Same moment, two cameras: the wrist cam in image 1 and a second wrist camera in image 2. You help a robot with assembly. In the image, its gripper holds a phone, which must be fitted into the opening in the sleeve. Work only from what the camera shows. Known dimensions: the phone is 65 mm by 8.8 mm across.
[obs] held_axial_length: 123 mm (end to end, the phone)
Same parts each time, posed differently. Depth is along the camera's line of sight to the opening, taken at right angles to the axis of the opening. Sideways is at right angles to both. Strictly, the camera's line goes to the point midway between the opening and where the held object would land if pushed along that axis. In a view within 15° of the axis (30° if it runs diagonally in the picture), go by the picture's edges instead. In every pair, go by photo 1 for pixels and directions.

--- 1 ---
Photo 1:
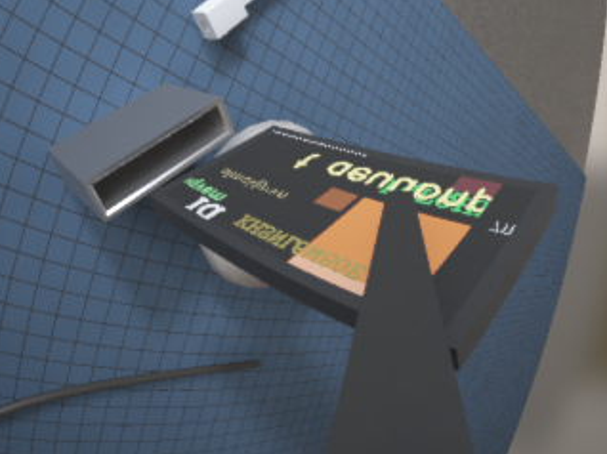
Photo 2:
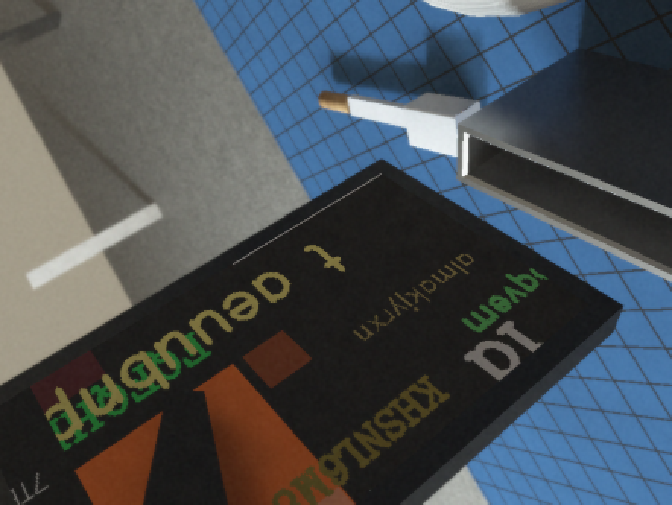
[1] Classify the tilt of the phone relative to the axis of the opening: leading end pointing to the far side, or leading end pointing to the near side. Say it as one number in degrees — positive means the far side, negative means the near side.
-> -1

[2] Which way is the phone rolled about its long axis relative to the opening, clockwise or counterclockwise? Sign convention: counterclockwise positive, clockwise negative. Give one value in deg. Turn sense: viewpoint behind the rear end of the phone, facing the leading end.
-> -6
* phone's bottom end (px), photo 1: (218, 166)

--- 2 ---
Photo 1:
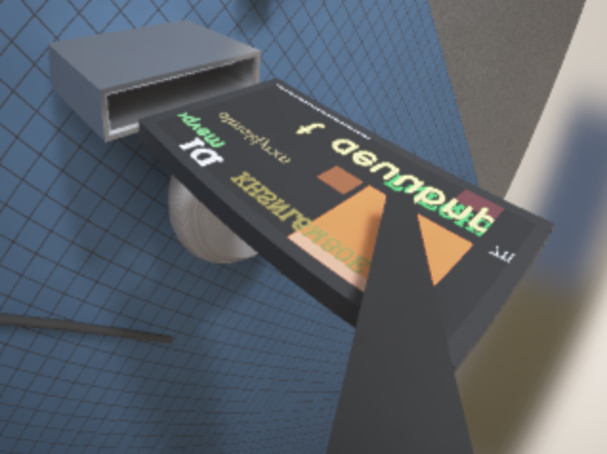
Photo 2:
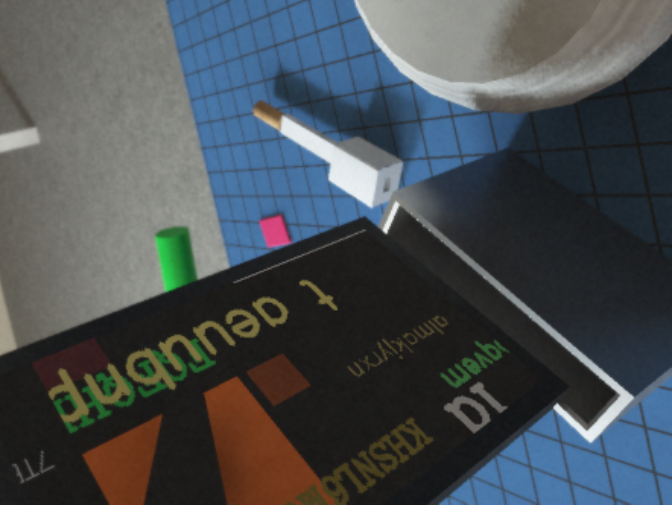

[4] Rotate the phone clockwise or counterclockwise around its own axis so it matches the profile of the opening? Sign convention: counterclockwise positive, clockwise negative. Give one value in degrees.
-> -1
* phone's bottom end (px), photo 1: (213, 106)

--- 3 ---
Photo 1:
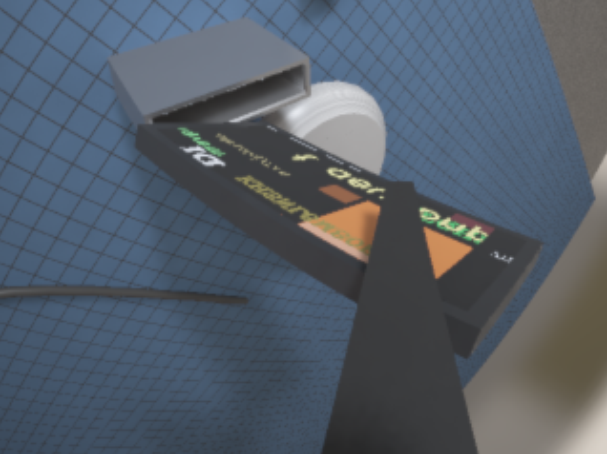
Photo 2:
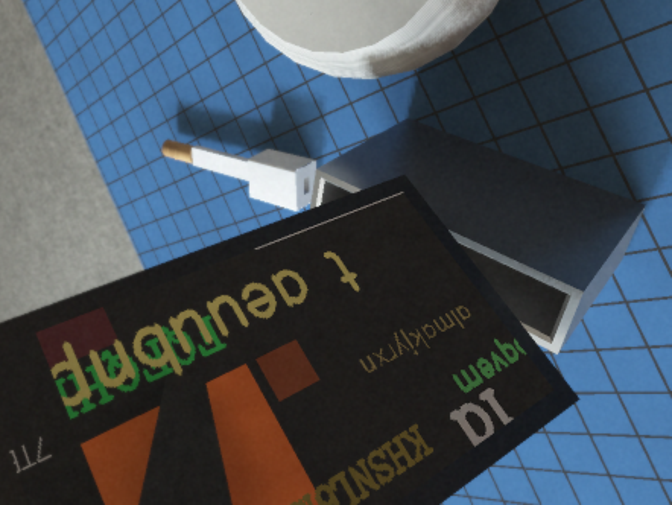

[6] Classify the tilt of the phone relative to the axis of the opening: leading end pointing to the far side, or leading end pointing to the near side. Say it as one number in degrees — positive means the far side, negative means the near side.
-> -5

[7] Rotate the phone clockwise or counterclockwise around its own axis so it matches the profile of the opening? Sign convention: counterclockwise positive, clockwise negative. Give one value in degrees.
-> +27
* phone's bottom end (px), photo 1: (206, 133)
